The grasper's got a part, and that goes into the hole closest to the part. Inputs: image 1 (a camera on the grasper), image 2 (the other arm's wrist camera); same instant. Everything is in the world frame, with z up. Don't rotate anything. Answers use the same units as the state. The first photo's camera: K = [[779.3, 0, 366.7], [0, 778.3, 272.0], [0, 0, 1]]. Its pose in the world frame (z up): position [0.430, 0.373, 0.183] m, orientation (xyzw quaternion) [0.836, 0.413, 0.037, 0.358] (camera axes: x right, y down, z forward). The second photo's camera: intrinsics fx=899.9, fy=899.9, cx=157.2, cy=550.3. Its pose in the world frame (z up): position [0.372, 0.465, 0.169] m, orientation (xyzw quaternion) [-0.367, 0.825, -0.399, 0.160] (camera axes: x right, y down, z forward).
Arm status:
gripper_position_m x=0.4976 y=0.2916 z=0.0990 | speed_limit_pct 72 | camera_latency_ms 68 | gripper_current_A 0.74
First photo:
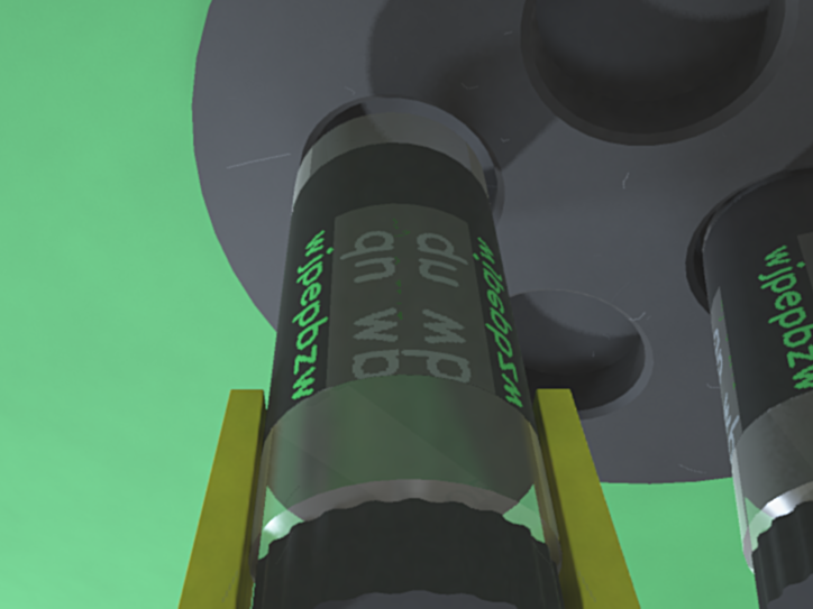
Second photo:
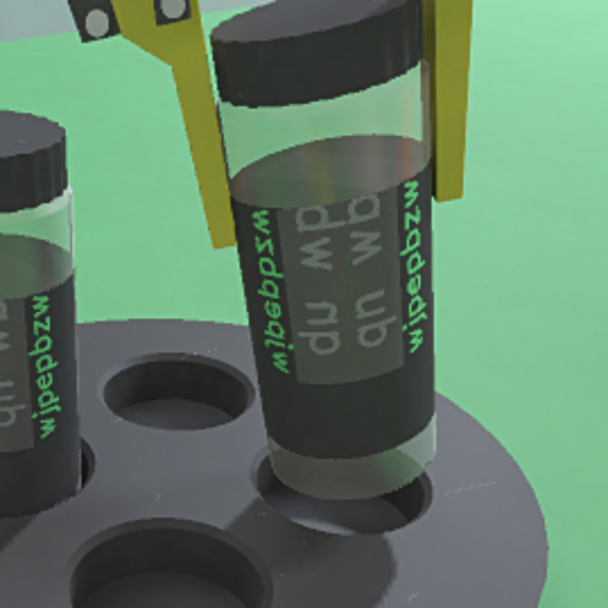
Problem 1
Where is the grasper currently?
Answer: x=0.4976 y=0.2916 z=0.0990
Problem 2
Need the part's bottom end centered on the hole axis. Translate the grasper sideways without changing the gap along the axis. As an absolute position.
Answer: x=0.5035 y=0.2860 z=0.0990
